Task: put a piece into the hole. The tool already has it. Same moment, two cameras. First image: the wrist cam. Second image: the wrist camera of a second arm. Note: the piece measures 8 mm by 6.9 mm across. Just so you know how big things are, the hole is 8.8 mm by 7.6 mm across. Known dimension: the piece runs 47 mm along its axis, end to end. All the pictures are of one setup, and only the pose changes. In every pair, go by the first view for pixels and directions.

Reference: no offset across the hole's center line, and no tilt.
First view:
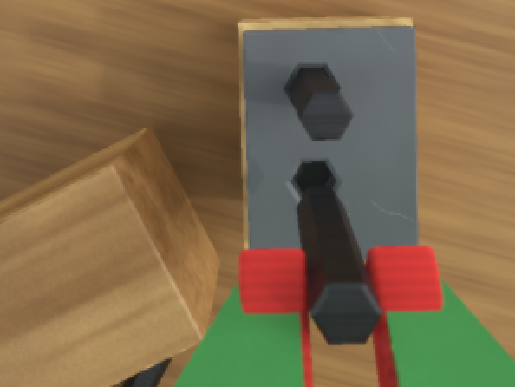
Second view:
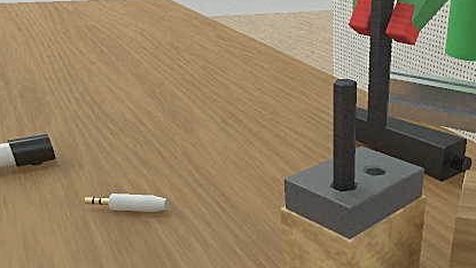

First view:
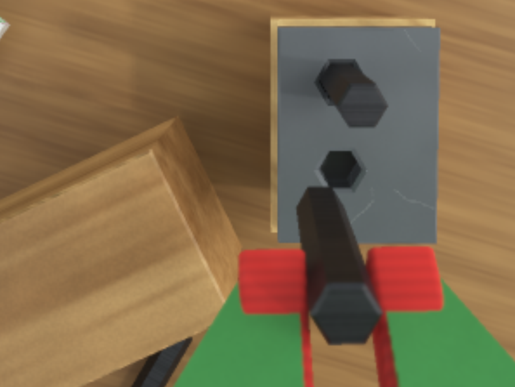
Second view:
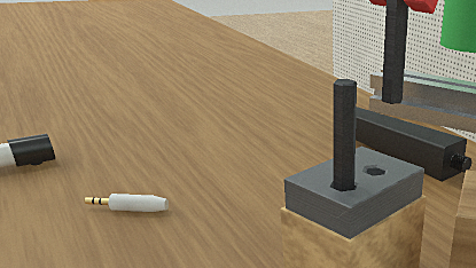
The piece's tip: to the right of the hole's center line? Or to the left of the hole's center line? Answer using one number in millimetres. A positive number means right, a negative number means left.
-5.9

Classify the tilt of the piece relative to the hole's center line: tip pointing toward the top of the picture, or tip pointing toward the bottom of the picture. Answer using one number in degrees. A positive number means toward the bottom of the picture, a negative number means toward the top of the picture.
0.0

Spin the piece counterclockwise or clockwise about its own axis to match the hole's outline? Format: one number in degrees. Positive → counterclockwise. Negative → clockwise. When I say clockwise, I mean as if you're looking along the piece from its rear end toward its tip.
-1.4

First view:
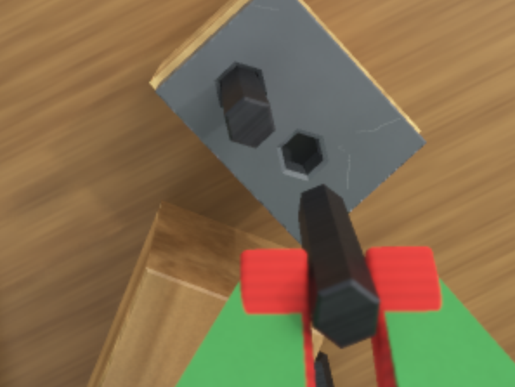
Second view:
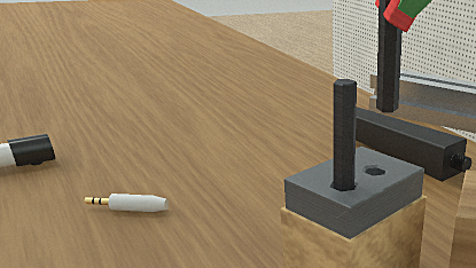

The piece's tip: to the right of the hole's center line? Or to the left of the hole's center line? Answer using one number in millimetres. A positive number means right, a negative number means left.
0.2

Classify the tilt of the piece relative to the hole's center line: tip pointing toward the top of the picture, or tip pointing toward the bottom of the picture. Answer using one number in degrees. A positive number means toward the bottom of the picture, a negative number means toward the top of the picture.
1.7

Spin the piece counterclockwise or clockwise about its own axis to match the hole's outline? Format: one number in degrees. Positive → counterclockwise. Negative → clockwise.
20.0
